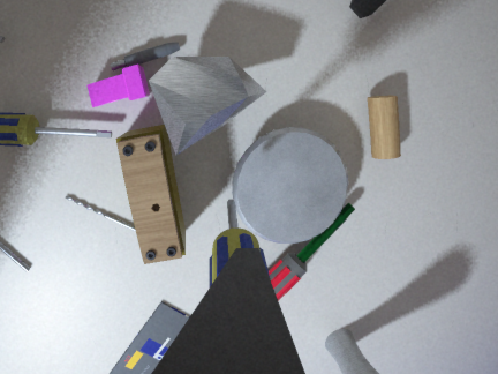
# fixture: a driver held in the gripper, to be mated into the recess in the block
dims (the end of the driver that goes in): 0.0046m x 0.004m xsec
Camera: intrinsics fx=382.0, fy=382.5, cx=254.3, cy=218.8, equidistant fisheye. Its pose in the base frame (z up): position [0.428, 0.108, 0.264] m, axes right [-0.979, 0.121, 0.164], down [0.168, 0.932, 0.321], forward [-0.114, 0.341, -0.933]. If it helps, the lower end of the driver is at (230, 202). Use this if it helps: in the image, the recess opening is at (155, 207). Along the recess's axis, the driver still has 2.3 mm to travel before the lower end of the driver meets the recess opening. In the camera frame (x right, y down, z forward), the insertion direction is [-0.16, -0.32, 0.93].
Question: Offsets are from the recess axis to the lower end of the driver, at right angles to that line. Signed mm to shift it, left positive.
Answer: 43 mm
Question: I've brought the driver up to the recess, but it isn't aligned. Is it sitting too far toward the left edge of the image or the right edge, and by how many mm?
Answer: The right edge, 43 mm
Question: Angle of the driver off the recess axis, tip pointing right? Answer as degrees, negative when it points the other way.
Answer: +4
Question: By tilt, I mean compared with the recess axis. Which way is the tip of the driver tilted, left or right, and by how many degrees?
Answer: Right, 4 degrees
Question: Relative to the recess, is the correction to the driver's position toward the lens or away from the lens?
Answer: Away from the lens
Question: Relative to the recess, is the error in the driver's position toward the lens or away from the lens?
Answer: Toward the lens
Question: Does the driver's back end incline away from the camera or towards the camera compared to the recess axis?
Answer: Away
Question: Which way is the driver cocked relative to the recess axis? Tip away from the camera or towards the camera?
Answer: Towards
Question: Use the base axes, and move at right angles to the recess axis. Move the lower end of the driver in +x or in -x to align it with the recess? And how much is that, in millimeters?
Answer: +x, 43 mm
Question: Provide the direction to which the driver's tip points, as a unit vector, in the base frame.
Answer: [-0.08, -0.07, -0.99]
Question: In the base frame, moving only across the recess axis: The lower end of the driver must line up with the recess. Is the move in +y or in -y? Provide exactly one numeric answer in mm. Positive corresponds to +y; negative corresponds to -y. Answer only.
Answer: -4
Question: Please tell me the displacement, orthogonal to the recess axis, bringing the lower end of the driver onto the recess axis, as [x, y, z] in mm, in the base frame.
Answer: [43.3, -3.6, 0.0]
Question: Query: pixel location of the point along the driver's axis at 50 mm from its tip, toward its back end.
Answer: (235, 241)
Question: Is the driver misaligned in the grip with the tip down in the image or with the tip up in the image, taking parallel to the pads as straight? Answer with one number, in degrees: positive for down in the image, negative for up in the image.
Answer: -3
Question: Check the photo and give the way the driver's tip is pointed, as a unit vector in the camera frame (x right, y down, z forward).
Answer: [-0.09, -0.40, 0.91]
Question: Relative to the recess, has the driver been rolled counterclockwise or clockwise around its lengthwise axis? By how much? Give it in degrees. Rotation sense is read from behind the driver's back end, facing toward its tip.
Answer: Hard to tell from this view: probably between 22 deg clockwise and 13 deg counterclockwise. A closer look or another angle would help.
